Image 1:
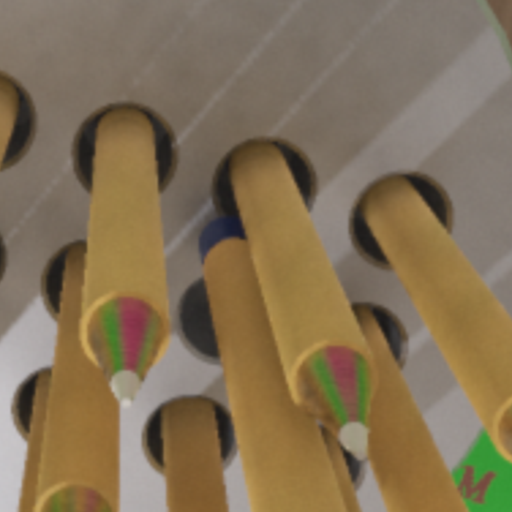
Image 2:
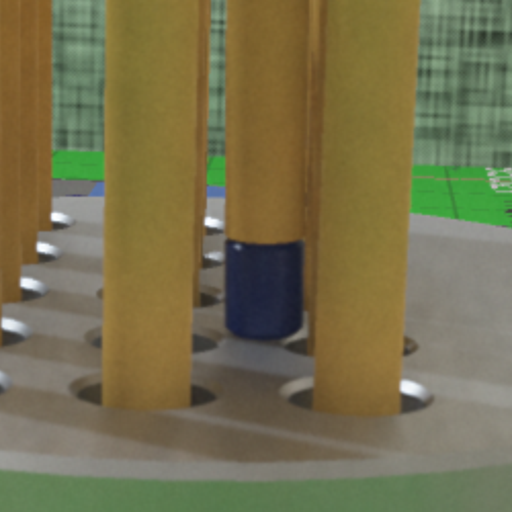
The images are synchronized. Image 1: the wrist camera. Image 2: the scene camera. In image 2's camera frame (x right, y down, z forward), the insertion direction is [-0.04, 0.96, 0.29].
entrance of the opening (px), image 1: (226, 318)
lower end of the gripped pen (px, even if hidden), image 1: (227, 242)
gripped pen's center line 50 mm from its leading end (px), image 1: (257, 355)
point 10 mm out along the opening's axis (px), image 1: (230, 339)
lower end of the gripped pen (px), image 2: (263, 332)
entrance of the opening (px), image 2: (155, 337)
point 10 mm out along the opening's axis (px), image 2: (156, 263)
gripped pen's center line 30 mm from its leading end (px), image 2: (266, 107)
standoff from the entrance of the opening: 0.3 mm
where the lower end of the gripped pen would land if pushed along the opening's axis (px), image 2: (263, 334)
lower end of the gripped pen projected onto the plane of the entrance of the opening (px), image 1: (227, 242)

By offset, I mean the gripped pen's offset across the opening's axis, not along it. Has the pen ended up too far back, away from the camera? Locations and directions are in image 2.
Yes

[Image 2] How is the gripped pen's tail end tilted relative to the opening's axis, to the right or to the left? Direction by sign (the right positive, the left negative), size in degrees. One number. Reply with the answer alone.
-1

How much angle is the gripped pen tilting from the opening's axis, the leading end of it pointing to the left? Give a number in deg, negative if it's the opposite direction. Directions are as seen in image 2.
-1

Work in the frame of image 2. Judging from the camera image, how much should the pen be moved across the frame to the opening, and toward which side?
14.3 mm toward the left

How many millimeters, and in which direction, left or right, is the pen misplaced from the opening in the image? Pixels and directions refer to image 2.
14.3 mm, right
